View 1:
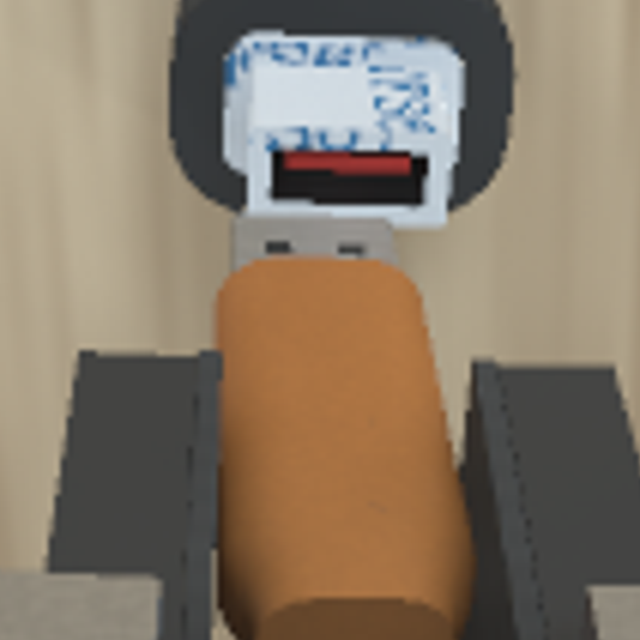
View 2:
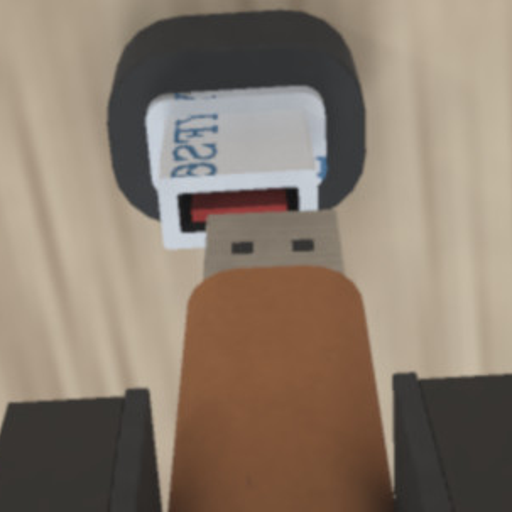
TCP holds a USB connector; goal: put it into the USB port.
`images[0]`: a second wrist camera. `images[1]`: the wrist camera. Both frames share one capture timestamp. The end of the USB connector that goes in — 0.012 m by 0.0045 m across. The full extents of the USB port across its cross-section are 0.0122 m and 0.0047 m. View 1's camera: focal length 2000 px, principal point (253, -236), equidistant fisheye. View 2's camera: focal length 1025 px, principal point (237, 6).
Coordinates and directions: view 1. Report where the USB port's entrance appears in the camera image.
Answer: (349, 177)
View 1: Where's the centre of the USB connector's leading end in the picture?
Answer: (309, 240)
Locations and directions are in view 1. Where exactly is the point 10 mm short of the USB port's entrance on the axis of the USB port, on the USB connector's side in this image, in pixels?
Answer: (354, 235)
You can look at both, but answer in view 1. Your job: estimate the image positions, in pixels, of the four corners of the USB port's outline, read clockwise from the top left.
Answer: (272, 147), (429, 152), (424, 207), (269, 202)
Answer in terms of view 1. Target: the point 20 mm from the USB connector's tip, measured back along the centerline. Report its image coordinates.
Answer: (324, 376)
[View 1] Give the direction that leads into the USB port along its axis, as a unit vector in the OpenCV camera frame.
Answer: [0.00, -0.23, 0.97]
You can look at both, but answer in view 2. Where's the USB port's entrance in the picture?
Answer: (239, 210)
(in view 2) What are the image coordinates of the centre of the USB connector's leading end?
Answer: (272, 231)
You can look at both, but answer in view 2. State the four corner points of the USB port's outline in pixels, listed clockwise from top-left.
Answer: (176, 193), (299, 186), (300, 226), (180, 233)
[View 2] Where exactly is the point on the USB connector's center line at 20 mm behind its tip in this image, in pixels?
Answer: (277, 383)
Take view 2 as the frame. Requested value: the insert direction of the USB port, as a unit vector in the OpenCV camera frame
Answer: [-0.01, -0.37, 0.93]
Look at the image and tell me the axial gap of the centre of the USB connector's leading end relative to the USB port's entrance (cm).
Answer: 0.7
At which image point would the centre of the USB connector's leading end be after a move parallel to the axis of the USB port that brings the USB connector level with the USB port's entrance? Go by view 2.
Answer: (269, 190)
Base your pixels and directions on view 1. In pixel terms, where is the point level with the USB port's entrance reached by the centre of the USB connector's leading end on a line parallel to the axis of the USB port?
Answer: (307, 199)
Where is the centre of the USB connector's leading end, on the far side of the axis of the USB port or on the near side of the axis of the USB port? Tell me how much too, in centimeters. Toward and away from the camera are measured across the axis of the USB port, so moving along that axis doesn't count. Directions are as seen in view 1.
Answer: 0.2 cm to the far side
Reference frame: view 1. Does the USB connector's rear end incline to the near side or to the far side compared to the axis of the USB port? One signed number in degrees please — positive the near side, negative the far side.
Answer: -0.2
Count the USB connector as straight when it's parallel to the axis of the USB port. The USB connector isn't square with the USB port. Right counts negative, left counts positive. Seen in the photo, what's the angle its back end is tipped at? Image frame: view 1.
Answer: -1.6°
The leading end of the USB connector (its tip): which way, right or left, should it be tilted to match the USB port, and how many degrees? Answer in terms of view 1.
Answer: Right, 1.6°
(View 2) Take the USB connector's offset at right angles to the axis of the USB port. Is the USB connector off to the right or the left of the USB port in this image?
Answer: The right
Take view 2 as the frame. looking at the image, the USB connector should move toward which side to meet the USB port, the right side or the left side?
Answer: the left side
